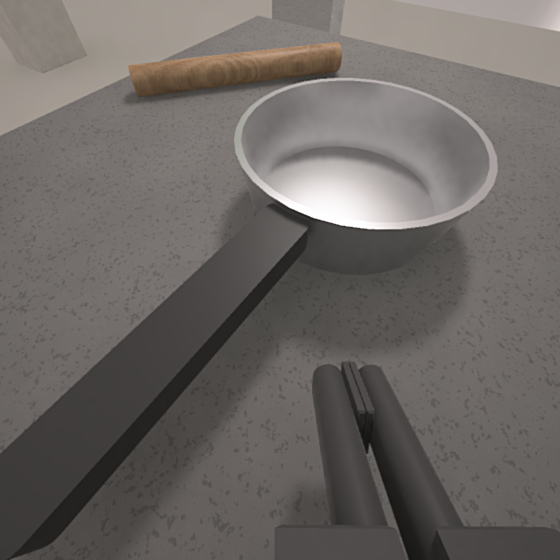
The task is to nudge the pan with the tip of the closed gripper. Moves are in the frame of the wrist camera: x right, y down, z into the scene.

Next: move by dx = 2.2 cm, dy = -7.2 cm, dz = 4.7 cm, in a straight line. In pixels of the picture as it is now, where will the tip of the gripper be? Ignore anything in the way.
[369, 197]

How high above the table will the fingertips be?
3.2 cm

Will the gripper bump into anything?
Yes.

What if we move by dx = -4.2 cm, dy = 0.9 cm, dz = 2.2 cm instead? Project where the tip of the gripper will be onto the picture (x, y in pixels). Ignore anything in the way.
[228, 384]

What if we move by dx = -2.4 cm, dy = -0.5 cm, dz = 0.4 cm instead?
[272, 360]
